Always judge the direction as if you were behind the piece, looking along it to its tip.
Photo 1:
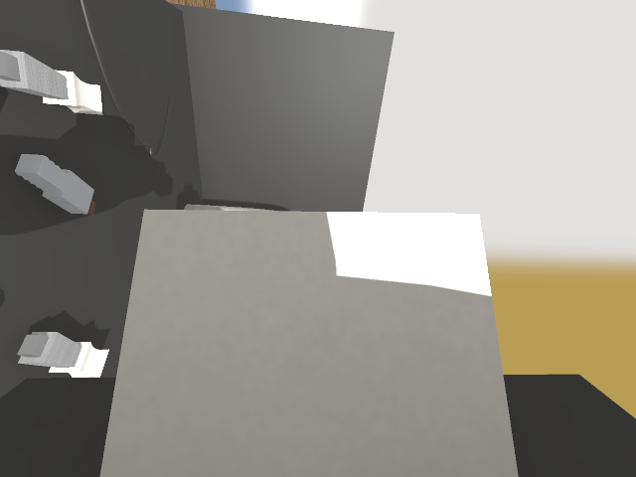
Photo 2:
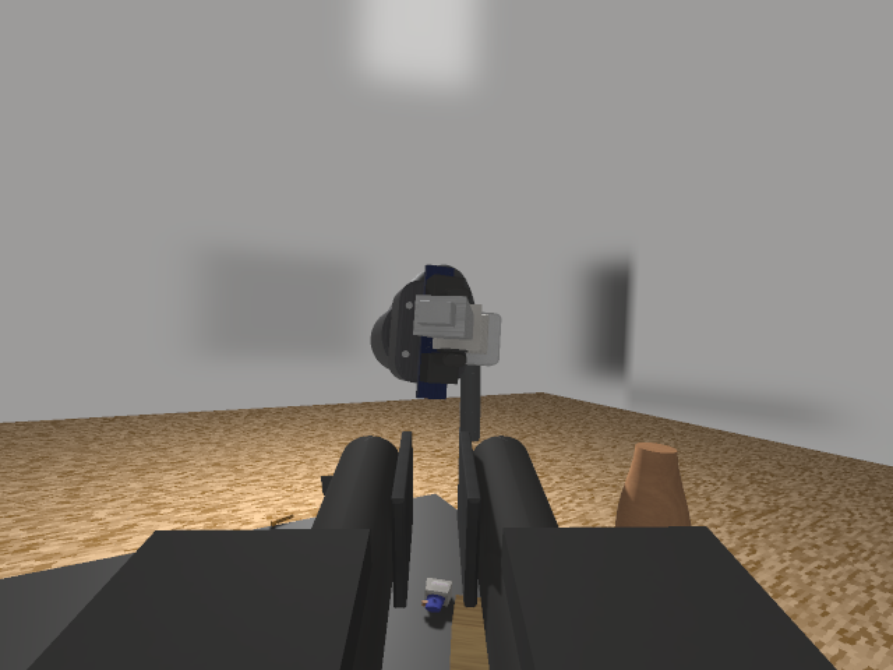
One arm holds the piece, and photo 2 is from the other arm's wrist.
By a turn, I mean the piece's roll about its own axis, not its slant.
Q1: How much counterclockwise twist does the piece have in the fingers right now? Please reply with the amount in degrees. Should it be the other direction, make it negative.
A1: -0.1
